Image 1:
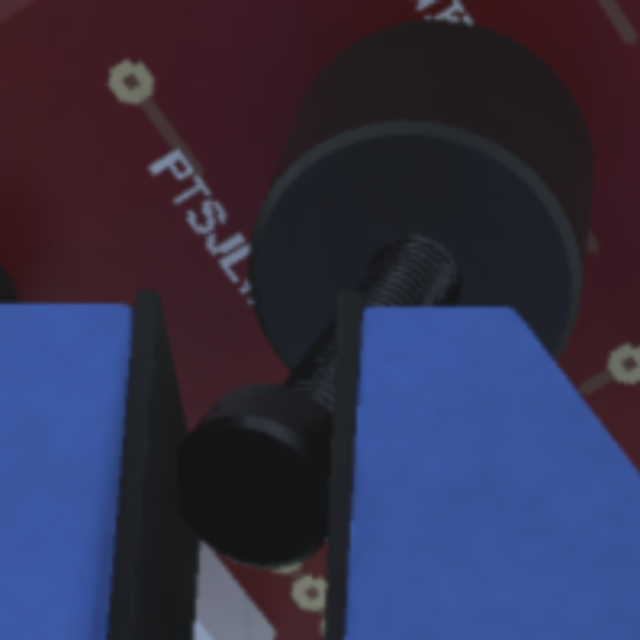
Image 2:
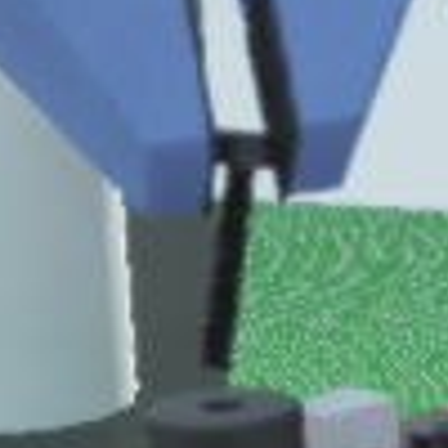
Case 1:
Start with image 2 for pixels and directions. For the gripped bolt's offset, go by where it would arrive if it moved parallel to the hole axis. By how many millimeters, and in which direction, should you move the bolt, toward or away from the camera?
2 mm away from the camera

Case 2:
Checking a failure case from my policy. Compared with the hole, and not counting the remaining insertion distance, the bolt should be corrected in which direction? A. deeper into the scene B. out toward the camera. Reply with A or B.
A

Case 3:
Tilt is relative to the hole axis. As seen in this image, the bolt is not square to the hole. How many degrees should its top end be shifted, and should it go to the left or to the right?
11 degrees, to the left

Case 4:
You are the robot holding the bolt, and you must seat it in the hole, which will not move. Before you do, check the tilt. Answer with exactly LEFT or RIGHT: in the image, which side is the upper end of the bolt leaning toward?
RIGHT
